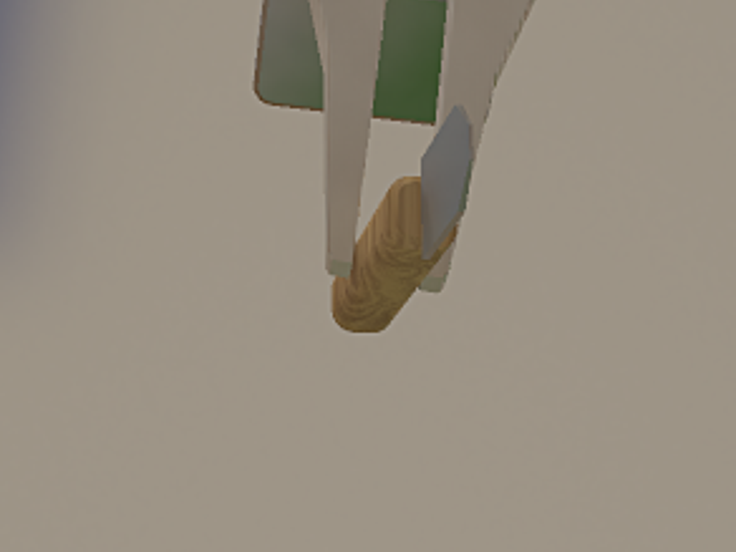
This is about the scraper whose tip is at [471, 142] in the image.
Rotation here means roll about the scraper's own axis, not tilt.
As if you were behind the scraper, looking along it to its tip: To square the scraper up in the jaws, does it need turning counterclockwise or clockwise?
Counterclockwise

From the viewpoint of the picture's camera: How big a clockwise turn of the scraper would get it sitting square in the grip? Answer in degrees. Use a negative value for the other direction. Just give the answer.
9

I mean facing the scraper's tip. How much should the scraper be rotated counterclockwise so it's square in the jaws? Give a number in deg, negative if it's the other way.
-9

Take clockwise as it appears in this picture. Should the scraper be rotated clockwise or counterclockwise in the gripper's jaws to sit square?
Clockwise
